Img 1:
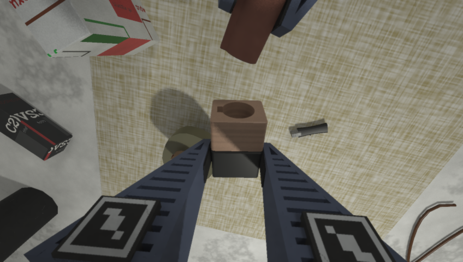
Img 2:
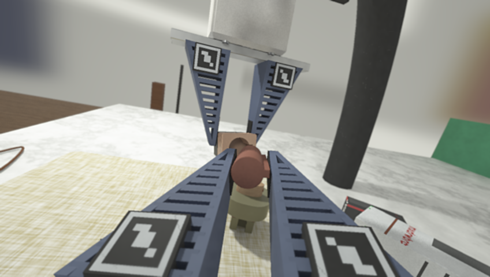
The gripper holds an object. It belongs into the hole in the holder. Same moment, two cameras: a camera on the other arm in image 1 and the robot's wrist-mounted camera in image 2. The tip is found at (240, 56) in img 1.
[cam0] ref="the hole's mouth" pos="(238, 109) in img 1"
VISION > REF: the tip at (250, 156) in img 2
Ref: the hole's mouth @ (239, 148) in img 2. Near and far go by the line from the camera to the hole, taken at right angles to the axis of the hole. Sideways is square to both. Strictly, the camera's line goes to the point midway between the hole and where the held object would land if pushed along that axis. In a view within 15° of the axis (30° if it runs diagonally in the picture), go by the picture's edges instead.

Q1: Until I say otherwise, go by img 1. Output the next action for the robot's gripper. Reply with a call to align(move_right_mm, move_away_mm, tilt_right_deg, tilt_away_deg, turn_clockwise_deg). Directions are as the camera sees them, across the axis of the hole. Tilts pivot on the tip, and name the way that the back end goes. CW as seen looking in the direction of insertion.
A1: align(0.3, -2.0, -20, -3, 0)
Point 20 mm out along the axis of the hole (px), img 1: (240, 65)
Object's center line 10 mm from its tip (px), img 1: (251, 30)
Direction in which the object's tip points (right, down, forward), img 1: [-0.38, 0.75, 0.54]
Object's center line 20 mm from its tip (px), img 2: (249, 163)
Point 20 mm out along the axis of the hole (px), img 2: (248, 152)
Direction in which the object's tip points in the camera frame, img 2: [0.06, -0.11, 0.99]
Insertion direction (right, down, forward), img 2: [-0.30, -0.10, 0.95]
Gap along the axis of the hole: 2.3 cm
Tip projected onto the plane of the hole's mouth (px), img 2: (239, 151)
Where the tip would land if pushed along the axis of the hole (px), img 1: (237, 107)

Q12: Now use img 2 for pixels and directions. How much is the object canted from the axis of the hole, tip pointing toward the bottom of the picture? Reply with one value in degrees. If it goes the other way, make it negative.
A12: -9

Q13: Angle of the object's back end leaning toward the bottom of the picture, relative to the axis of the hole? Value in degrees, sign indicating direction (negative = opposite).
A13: 9

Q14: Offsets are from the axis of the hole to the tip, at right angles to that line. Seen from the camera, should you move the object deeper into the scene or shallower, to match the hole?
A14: Shallower

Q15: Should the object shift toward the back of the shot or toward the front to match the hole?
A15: Toward the front
